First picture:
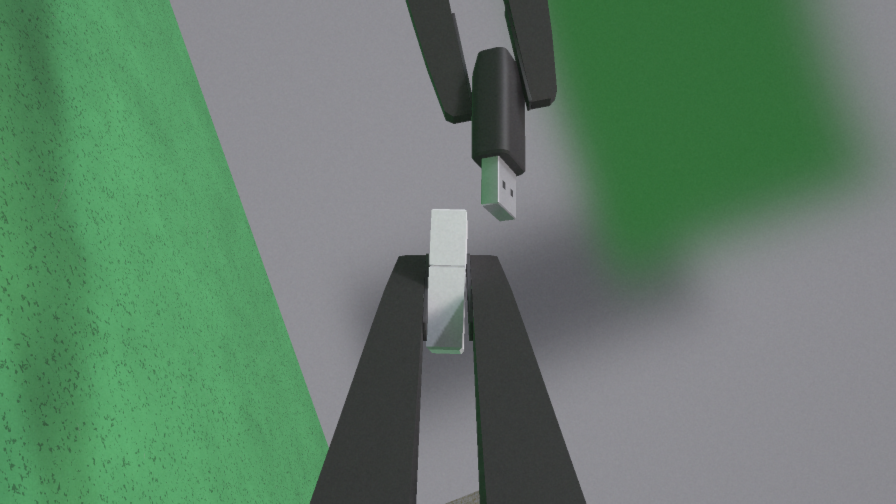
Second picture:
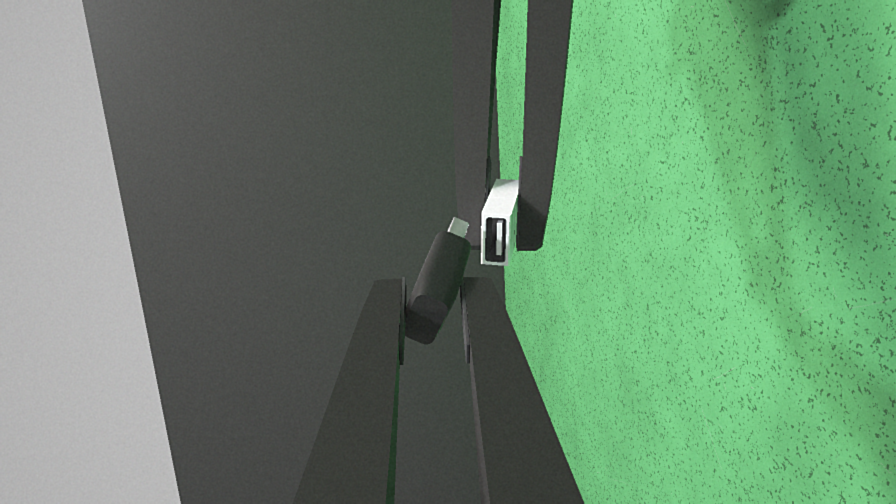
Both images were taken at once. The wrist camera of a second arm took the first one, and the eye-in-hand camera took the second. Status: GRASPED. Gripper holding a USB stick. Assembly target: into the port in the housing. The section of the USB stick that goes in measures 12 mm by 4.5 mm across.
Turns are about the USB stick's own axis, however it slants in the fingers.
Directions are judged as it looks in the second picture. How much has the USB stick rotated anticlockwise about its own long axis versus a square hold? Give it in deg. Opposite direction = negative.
-22
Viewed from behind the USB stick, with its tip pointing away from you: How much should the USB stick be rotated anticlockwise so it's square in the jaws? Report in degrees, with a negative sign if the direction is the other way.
22
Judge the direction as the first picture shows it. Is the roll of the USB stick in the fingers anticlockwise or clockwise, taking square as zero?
anticlockwise
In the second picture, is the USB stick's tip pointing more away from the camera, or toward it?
away
